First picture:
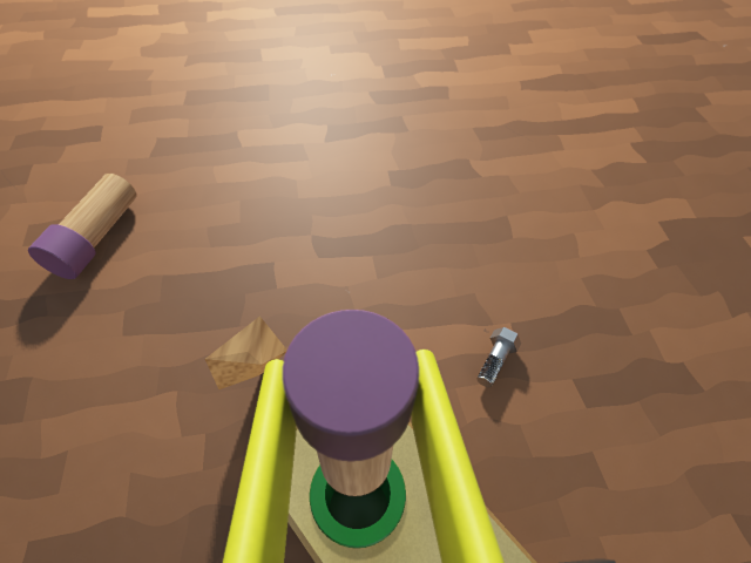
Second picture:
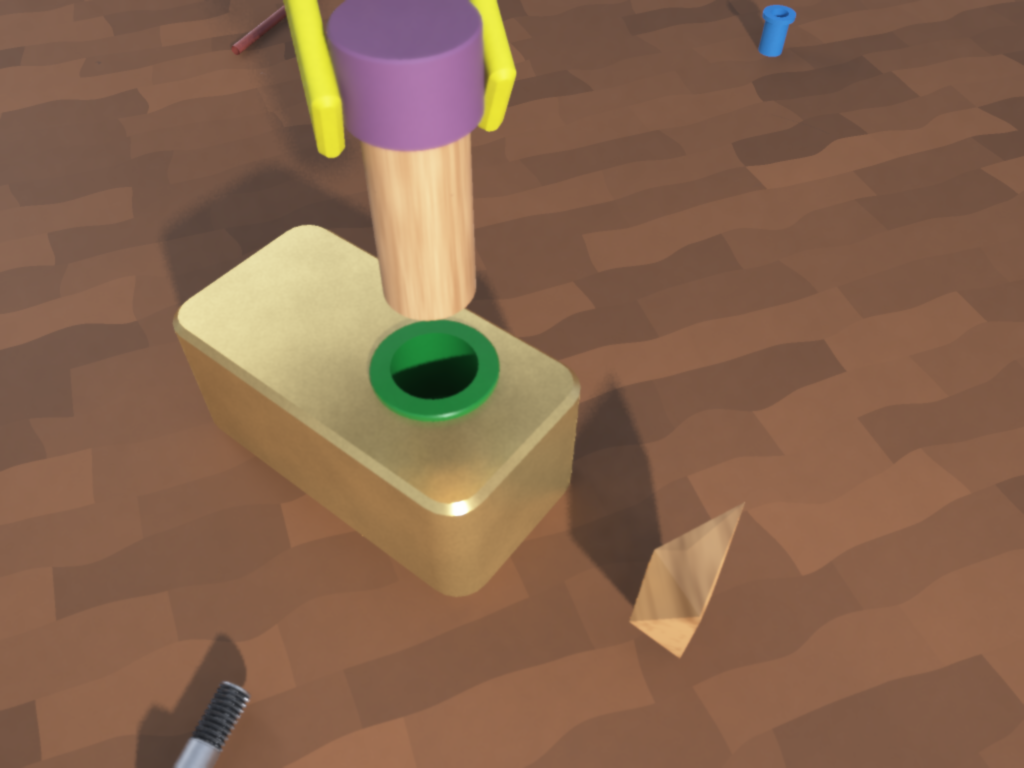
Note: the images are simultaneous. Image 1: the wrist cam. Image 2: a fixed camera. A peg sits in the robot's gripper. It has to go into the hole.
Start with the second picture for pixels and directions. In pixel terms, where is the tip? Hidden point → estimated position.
(429, 286)

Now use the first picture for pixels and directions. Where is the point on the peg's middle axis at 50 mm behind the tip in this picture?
(352, 388)

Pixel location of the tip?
(355, 458)

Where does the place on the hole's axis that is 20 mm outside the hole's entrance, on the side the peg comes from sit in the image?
(356, 477)

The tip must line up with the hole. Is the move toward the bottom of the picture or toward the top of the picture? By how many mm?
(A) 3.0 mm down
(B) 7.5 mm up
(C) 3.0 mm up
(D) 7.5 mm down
A

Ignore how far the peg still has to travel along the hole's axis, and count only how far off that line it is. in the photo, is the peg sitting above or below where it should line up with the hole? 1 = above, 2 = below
1

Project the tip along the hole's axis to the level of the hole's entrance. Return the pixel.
(357, 483)

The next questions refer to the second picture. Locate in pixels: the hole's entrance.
(434, 365)

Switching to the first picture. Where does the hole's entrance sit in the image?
(357, 492)

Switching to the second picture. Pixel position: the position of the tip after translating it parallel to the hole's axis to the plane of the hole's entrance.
(437, 374)

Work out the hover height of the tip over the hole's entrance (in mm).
29.4 mm

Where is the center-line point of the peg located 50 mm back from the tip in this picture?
(410, 77)
